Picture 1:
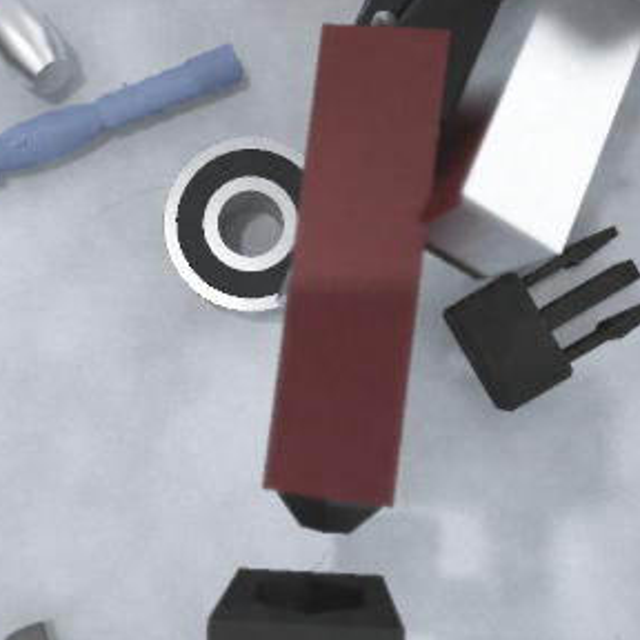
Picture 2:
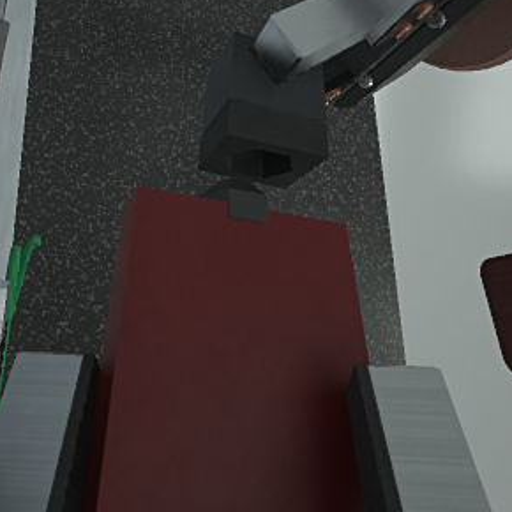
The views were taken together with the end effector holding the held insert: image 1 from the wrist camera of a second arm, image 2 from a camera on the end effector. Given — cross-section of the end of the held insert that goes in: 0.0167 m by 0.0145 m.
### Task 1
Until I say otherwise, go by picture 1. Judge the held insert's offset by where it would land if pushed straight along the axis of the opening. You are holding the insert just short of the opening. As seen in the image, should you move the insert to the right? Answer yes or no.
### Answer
No
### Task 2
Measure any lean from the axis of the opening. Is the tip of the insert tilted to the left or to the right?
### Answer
The tip is tilted to the left.
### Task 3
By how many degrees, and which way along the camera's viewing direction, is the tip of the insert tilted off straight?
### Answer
2° away from the camera
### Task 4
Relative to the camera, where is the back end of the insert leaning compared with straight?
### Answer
Toward the camera
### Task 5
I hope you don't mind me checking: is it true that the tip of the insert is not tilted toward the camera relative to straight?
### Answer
Yes
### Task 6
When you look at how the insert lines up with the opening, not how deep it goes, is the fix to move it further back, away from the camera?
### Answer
No
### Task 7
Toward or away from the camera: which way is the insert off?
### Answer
Away from the camera
